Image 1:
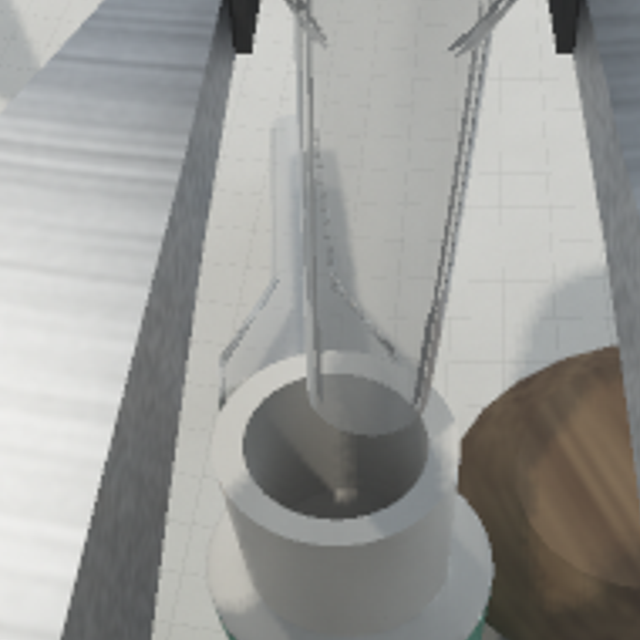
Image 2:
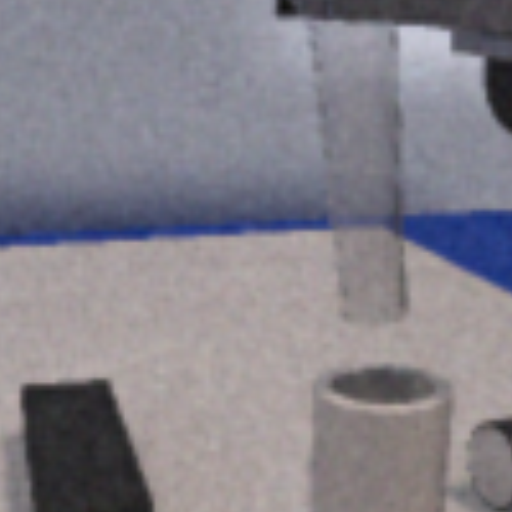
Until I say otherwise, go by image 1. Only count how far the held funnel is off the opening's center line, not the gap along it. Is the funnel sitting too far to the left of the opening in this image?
No
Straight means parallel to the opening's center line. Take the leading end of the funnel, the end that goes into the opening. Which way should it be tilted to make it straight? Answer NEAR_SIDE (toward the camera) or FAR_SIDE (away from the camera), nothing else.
FAR_SIDE
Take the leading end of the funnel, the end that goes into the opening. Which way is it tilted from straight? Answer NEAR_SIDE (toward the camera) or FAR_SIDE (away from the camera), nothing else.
NEAR_SIDE
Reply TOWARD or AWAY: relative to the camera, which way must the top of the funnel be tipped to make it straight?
TOWARD
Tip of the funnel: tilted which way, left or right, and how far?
4° to the left
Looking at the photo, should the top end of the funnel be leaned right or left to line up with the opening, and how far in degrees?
Left, 4°
